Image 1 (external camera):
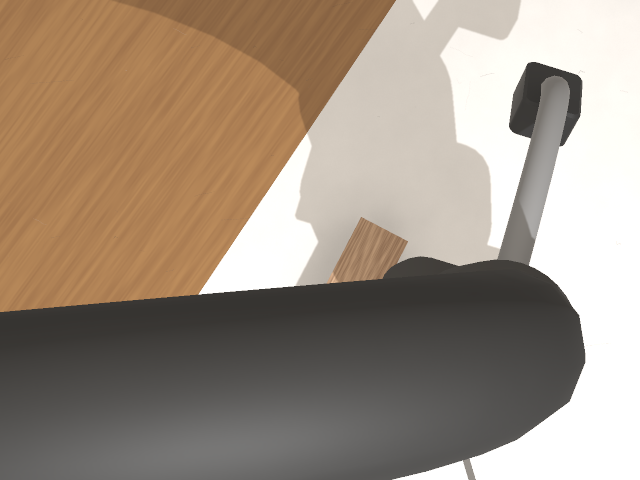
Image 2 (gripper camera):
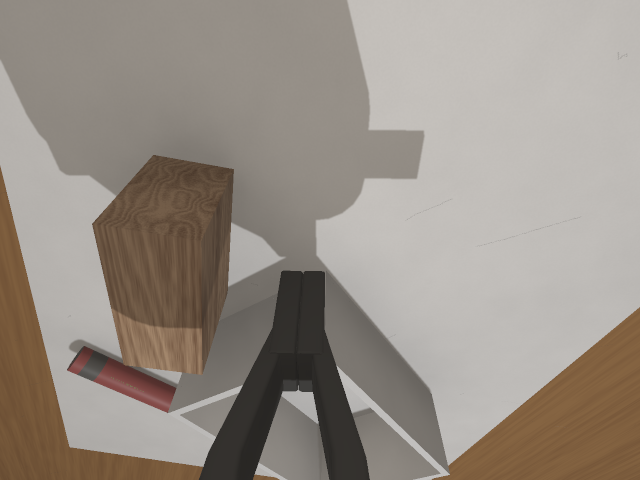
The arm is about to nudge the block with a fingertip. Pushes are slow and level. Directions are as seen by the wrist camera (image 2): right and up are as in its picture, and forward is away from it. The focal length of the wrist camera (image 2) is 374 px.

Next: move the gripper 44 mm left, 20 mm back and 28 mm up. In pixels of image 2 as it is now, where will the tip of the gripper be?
(186, 224)

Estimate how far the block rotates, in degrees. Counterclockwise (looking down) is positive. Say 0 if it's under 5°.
32
